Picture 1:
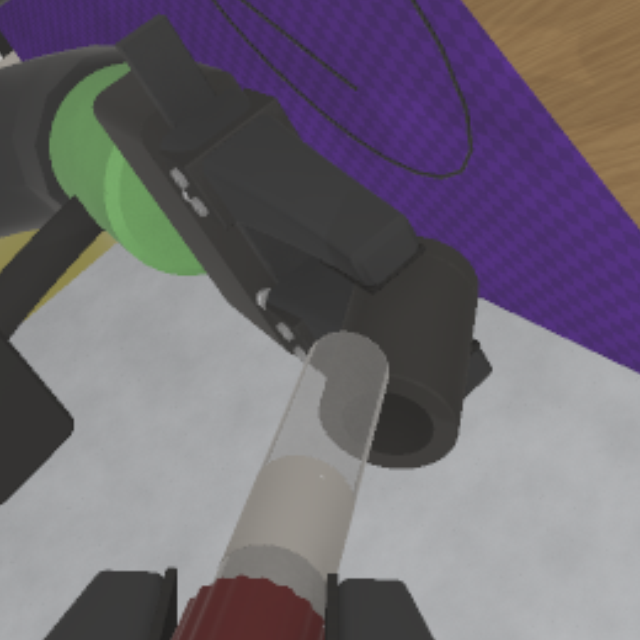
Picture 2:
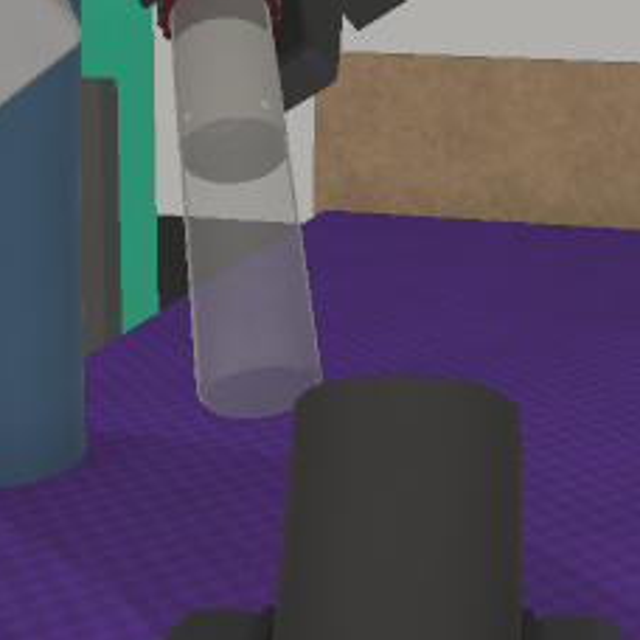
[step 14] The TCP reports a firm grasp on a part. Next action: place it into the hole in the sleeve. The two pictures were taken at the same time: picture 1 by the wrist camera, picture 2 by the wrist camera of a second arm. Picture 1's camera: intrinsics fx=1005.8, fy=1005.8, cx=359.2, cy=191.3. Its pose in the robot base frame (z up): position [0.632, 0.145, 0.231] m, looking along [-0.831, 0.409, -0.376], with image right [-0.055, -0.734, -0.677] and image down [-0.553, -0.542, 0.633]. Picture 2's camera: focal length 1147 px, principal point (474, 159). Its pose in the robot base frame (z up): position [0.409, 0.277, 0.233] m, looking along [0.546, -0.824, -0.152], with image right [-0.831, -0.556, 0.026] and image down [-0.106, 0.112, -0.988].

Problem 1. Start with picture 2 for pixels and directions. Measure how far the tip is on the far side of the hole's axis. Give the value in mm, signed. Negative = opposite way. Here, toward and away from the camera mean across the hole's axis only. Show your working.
Picture 2: tip at (261, 393), hole at (408, 408)
Picture 1: tip at (348, 365), hole at (387, 424)
Let g be the gap along the axis, d the offset away from picture 2's camera, and s the offset to the right in picture 2
s ≈ -15.1 mm
In picture 2 it looks 1.0 mm out along the axis: 0.96 g - 0.28 d - 0.02 s = 1.0
In picture 1 it looks -7.7 mm across the axis (right is positive): 0.75 d + 0.66 s = -7.7
Solving: g = 1.6 mm, d = 3.0 mm
=> 3.0
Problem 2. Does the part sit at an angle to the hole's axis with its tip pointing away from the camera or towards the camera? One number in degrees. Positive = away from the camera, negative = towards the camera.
-9
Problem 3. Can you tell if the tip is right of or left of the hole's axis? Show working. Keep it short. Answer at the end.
Tip at (261, 393), hole at (408, 408)
Gap along the axis ≈ 1.6 mm
Pushed straight in, it lands at (259, 408)
Its miss has a component of 148.4 px left
Scale that way ≈ 9.85 px/mm
Offset = 148.4 / 9.85 = 15.1 mm
=> left
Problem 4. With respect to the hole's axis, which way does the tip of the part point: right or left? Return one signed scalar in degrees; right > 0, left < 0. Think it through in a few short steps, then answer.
Tip at (261, 393)
50 mm back along its center line: (222, 39)
If it were straight, that would be at (303, 0)
The difference has a component of 81.3 px left
At about 8.04 px/mm, that's 81.3 / 8.04 = 10.1 mm
Its rear end leans asin(10.1 / 50) = 12° that way, so its tip points right
=> 12
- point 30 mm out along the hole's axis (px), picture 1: (351, 591)
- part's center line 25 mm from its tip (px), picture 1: (314, 465)
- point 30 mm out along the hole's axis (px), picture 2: (419, 150)
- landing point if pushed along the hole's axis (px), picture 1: (351, 357)
